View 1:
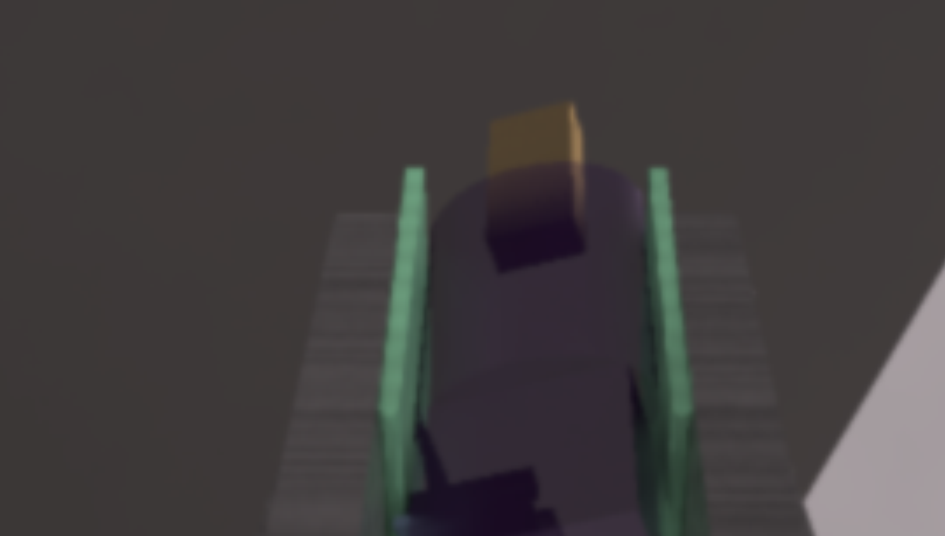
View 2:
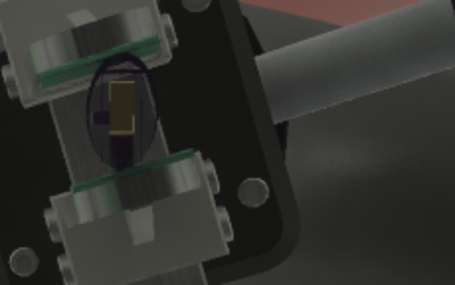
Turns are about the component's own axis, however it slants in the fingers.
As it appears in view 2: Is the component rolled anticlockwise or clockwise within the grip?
Clockwise
